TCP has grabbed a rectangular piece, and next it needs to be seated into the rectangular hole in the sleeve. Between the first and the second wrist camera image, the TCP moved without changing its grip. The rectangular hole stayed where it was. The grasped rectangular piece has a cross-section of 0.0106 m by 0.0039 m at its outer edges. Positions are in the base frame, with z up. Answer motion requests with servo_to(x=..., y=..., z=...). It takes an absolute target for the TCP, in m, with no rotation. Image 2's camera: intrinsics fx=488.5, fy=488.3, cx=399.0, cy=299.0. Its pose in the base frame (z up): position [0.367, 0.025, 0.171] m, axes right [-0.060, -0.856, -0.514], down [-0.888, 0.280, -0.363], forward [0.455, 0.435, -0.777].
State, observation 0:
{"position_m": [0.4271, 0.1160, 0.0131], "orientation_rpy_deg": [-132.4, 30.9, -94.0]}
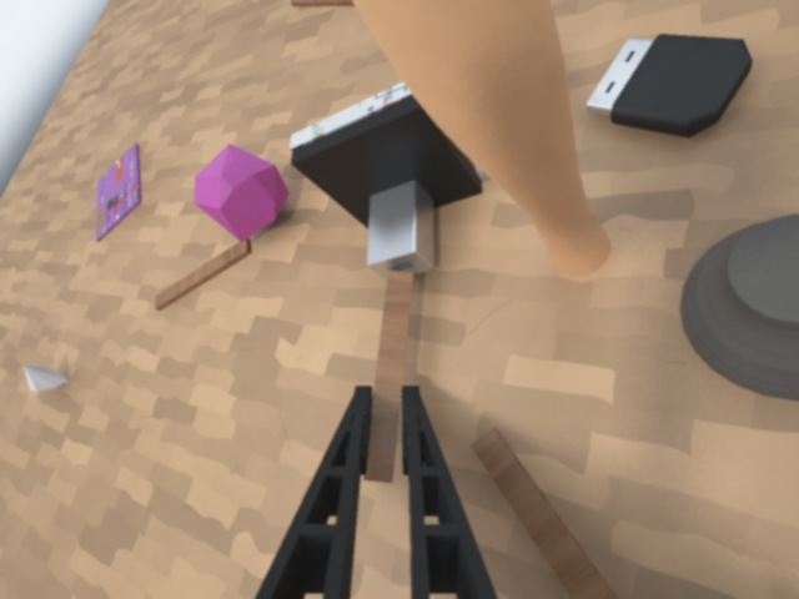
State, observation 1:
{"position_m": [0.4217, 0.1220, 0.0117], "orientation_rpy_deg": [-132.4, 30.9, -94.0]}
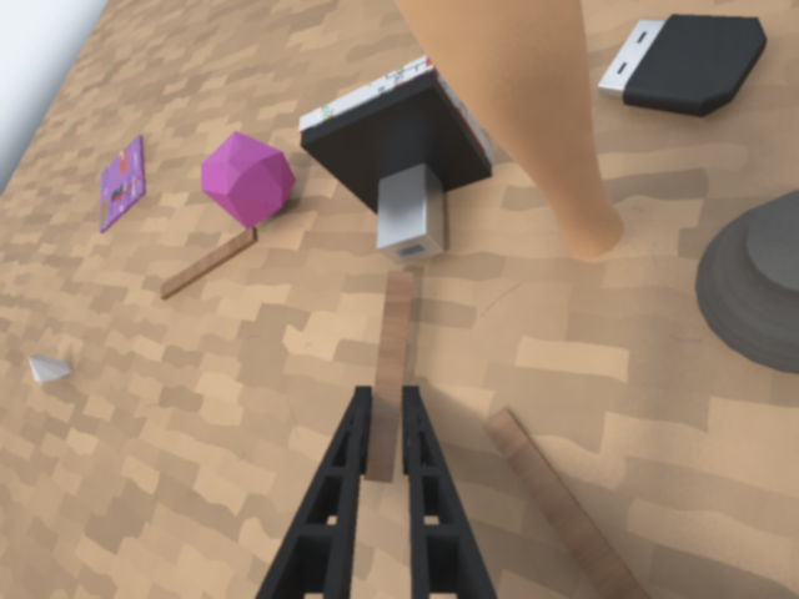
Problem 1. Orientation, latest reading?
[-132.4, 30.9, -94.0]

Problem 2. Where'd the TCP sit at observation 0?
[0.4271, 0.1160, 0.0131]
